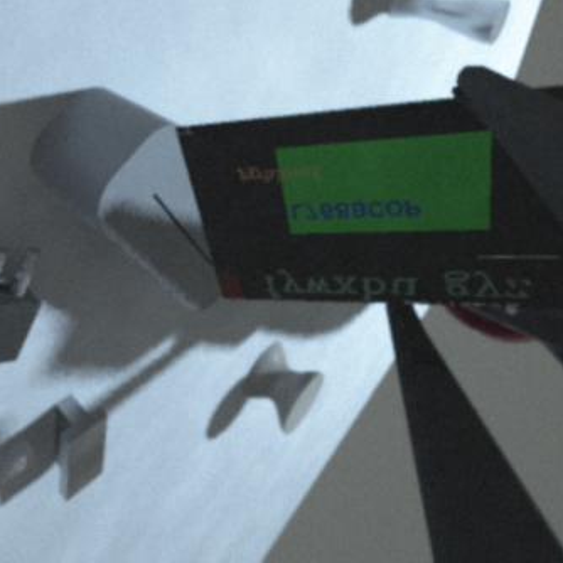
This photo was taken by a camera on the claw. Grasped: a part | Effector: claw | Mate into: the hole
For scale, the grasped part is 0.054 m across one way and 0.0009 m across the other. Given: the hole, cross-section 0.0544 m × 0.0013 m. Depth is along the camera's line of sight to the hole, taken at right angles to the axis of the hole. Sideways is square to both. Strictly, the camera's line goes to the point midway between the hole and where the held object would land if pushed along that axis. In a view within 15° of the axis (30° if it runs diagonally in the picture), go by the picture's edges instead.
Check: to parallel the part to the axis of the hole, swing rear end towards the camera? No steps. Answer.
Yes
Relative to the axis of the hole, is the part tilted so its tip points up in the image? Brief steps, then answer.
Tip at (201, 220)
50 mm back along its center line: (403, 213)
If it were straight, that would be at (373, 331)
The difference has a component of 119.8 px up in the image
At about 4.55 px/mm, that's 119.8 / 4.55 = 26.3 mm
Its rear end leans asin(26.3 / 50) = 32° that way, so its tip points down in the image
Final answer: No
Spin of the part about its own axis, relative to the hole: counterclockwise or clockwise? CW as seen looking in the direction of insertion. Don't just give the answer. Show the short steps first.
Across its tip, its midline runs from (176, 132) to (221, 294)
Matched to the hole, that would run from (161, 167) to (230, 258)
So it's rolled about 29° clockwise
Final answer: Clockwise
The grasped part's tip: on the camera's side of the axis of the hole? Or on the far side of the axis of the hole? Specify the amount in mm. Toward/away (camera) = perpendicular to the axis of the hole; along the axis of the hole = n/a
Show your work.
Tip at (201, 220), hole at (186, 234)
Gap along the axis ≈ 20.0 mm
Pushed straight in, it lands at (152, 188)
Its miss has a component of 54.4 px towards the camera
Scale that way ≈ 1.86 px/mm
Offset = 54.4 / 1.86 = 29.2 mm
Final answer: Camera's side, 29.2 mm
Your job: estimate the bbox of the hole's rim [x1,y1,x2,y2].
[153, 194, 212, 265]
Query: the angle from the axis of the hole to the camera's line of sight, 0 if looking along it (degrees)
57°
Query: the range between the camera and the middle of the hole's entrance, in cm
16.4 cm
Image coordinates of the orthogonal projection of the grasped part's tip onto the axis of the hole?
(231, 265)
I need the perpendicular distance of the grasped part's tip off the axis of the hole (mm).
29.8 mm
